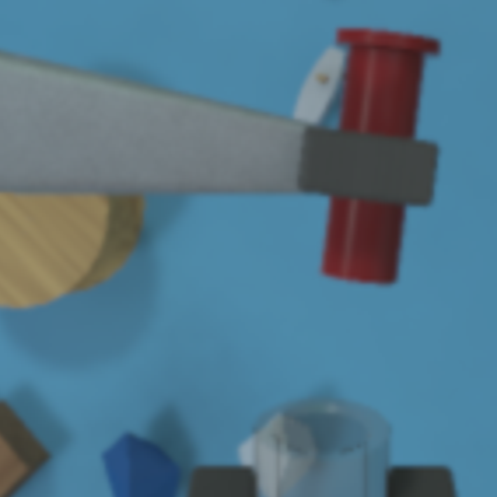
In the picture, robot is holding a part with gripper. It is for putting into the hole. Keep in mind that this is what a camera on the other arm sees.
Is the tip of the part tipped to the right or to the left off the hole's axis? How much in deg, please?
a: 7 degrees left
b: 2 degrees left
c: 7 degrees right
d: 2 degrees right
a

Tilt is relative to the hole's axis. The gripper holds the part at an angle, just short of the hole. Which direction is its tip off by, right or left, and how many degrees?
Left, 7 degrees

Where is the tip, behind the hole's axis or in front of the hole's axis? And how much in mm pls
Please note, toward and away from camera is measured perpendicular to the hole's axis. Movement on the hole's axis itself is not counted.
behind, 12.3 mm

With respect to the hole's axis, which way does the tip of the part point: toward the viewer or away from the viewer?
toward

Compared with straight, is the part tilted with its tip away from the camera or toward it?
It's tilted with its tip toward the camera.

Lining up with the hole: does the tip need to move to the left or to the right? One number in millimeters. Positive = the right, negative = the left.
-4.8

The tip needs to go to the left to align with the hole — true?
yes

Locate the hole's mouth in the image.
[321, 427]

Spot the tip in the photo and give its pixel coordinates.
[358, 277]

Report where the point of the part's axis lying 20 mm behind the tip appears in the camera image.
[377, 131]

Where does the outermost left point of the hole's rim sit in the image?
[275, 427]

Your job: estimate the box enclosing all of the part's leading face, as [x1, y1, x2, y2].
[320, 270, 397, 284]

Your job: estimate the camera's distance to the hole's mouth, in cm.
15.2 cm

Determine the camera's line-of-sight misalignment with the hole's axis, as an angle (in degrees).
63 degrees

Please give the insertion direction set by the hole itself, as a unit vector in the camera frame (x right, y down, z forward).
[0.00, 0.97, 0.23]

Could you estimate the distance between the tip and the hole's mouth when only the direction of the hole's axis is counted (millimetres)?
16.0 mm

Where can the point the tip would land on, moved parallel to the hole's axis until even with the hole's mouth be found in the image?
[357, 386]

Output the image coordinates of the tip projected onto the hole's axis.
[321, 310]
